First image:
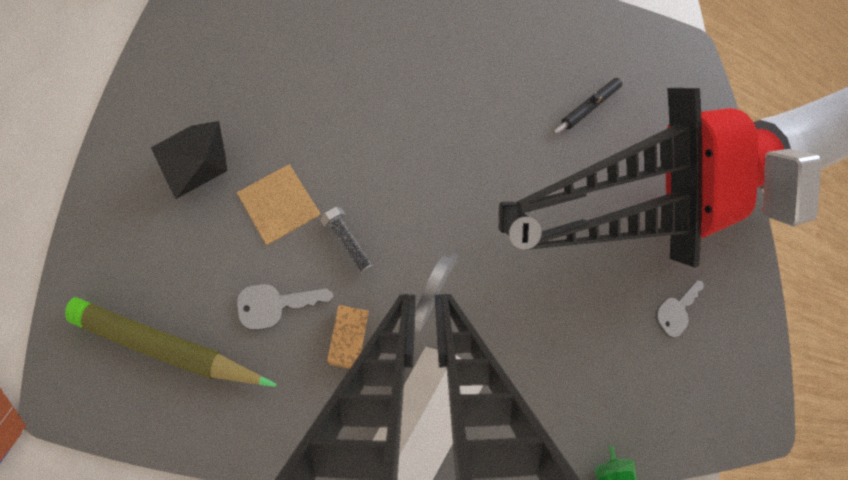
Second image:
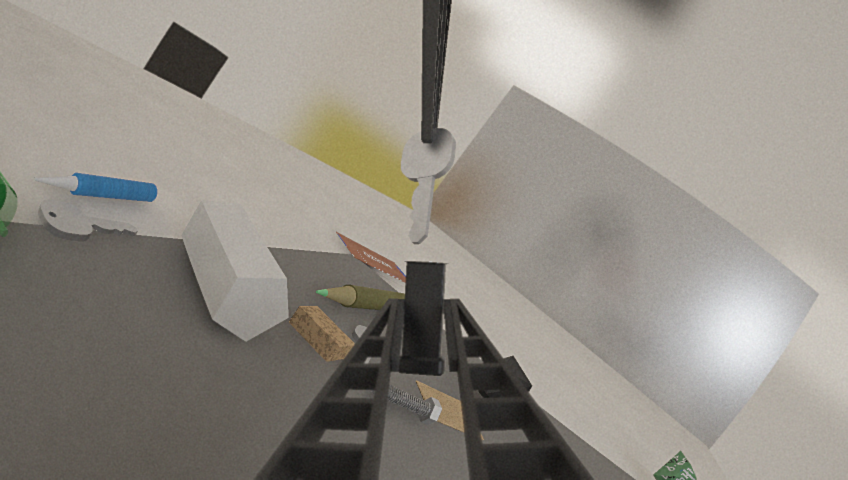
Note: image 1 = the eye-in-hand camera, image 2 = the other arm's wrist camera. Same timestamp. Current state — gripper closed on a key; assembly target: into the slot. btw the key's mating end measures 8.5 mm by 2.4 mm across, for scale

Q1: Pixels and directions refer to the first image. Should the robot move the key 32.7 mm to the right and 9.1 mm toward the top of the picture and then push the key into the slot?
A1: Not yet. Swing the key's rear end 16 degrees to the right, pivoting on its leading end. Turn it 22 degrees anticlockwise, as seen from its rear end. Then make that move, and guide it straight in.
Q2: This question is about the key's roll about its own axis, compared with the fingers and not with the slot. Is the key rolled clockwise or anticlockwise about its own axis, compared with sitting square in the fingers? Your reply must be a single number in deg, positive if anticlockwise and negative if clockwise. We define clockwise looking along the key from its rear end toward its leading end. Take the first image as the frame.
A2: -22
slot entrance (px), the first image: (525, 233)
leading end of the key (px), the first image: (452, 261)
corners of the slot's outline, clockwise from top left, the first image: (522, 223), (529, 223), (528, 243), (521, 243)
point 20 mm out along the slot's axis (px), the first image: (538, 245)
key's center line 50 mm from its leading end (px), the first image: (425, 303)
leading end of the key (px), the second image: (415, 243)
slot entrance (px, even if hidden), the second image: (426, 262)
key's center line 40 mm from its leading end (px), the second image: (427, 156)
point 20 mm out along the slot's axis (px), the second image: (429, 201)
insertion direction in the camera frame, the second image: [-0.05, 0.99, -0.10]
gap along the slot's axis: 9.2 mm
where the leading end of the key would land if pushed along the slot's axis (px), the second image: (414, 266)
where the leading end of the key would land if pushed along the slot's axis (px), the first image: (449, 255)
